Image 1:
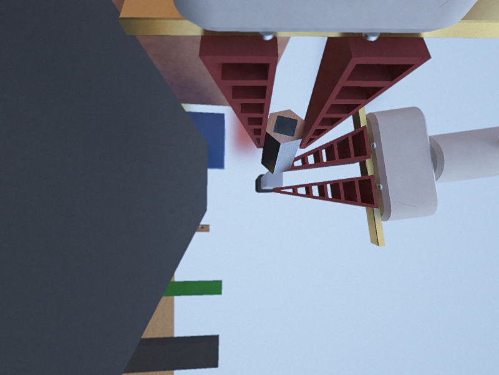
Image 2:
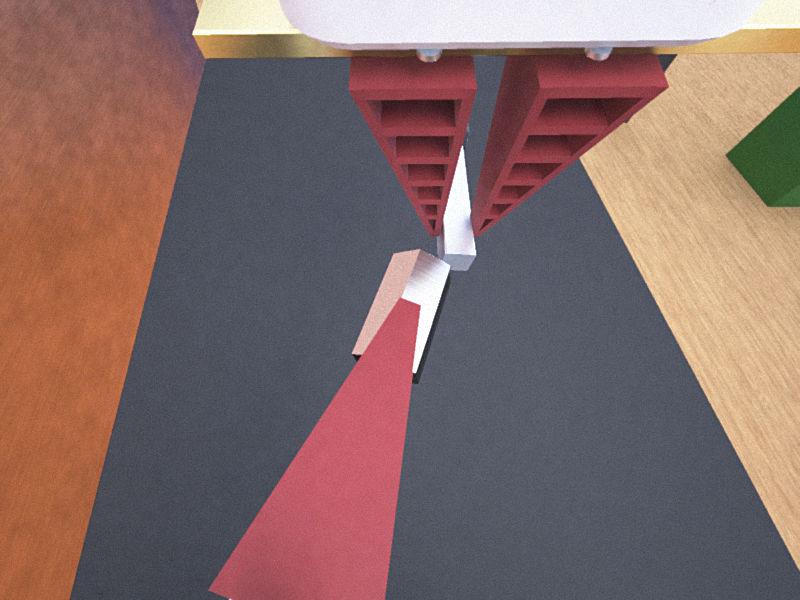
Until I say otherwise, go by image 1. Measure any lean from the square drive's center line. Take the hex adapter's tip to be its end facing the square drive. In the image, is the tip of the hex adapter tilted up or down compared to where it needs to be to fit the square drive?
down
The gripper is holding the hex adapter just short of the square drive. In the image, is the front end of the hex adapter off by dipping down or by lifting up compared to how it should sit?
down
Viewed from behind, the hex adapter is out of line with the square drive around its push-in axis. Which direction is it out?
Clockwise
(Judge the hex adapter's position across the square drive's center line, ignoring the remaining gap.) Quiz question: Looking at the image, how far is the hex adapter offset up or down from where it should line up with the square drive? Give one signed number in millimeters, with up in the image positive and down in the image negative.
+14.6 mm
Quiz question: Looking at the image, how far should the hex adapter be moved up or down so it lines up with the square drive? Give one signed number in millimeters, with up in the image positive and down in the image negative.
-14.6 mm
